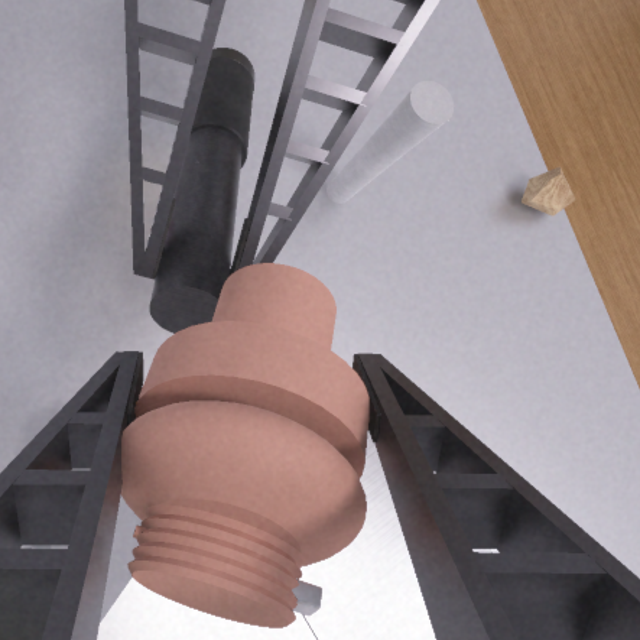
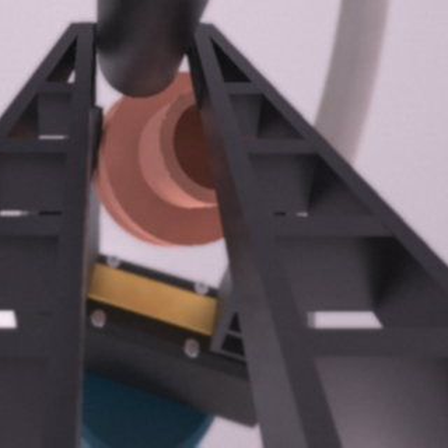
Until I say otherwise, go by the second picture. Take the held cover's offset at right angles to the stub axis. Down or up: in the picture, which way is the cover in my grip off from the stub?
down
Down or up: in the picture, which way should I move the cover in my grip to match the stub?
up
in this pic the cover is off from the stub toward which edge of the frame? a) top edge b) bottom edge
b
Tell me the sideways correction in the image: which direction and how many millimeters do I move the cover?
Left, 17.2 mm
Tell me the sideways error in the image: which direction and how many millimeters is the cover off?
Right, 17.2 mm
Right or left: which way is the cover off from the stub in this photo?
It's off to the right.
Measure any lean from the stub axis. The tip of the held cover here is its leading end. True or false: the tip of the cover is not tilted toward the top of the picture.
True
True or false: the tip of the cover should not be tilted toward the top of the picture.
False
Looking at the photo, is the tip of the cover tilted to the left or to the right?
To the right.
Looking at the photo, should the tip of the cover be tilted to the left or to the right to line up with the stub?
To the left.
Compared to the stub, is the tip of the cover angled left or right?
Right.
